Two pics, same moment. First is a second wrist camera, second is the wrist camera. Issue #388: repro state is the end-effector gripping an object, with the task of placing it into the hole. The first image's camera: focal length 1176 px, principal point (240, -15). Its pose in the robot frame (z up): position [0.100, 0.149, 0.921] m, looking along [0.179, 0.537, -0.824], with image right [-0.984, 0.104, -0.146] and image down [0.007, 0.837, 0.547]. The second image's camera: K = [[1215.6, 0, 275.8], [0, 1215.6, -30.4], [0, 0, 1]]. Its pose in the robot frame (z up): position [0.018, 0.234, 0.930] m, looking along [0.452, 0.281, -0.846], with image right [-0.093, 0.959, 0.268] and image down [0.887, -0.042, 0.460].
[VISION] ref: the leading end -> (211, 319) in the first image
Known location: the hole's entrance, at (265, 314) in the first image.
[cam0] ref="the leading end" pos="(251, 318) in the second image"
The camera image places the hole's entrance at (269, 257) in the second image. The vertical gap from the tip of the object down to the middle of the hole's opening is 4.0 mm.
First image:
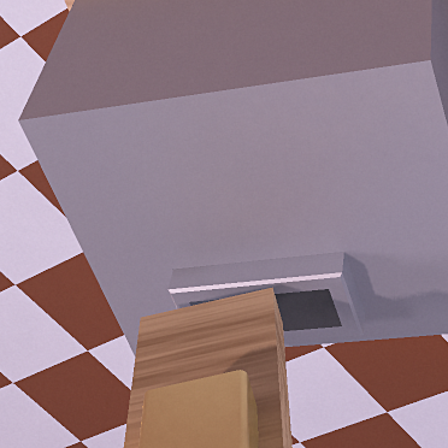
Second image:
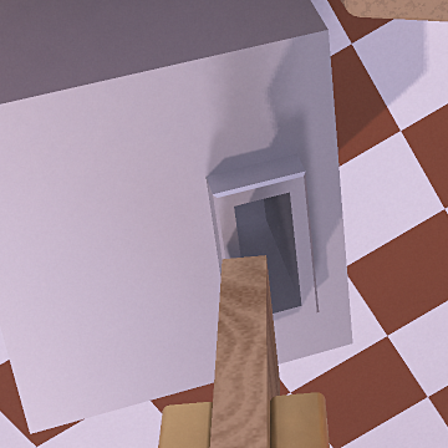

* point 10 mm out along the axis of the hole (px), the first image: (255, 371)
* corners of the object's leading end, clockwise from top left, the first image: (140, 316), (272, 286), (282, 322), (151, 352)
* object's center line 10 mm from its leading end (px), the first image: (210, 362)
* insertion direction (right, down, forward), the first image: [0.15, -0.55, 0.82]
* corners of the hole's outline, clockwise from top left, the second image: (233, 206), (289, 192), (301, 305), (249, 320)
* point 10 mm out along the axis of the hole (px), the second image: (289, 309)
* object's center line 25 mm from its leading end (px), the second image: (249, 440)
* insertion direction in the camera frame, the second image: [-0.27, -0.46, 0.85]
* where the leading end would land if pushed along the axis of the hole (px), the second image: (244, 298)
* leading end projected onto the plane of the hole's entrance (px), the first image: (216, 297)
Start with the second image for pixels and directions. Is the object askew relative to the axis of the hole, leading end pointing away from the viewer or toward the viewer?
away
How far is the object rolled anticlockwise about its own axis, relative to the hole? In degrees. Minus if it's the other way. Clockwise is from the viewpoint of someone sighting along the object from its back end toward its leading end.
-1
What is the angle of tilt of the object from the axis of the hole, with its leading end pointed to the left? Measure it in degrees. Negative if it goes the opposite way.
-11
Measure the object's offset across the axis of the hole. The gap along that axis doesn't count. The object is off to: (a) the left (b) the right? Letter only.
a
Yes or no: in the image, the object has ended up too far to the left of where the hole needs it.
Yes
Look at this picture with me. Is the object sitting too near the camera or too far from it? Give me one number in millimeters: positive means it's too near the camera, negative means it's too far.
-5.3 mm
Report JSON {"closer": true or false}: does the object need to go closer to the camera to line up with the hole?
{"closer": true}
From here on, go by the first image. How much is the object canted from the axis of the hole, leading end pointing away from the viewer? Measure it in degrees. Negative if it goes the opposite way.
18
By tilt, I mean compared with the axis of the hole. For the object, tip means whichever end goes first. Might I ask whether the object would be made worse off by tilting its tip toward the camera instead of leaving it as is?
No
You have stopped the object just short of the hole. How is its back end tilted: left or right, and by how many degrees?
Right, 6°
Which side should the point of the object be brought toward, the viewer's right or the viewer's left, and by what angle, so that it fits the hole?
The viewer's right, 6°
